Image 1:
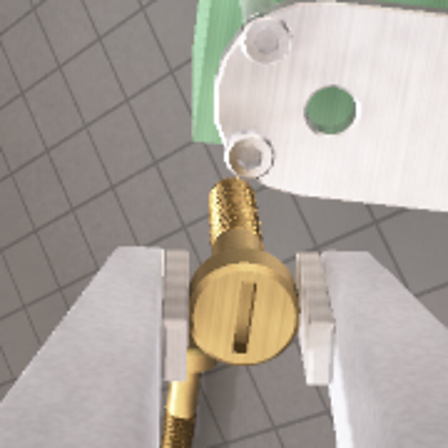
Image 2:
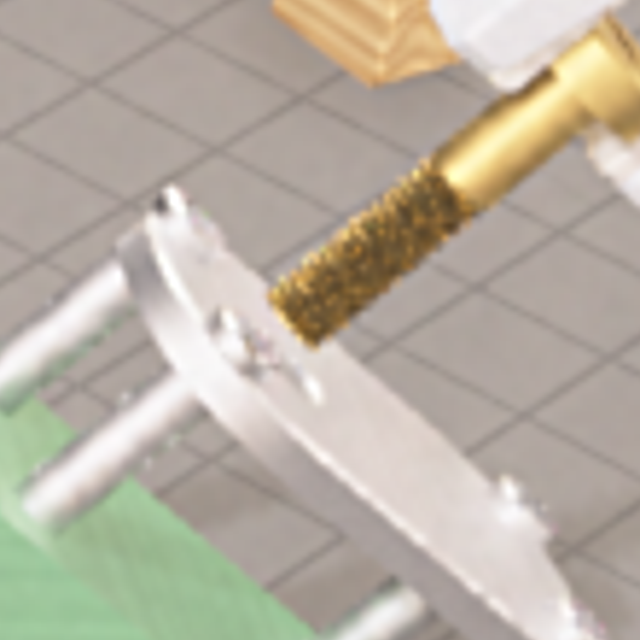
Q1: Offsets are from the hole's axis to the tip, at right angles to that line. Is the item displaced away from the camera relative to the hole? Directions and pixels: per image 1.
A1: Yes
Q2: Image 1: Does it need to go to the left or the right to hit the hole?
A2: right
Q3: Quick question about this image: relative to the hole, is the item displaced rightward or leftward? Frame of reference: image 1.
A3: It's displaced leftward.
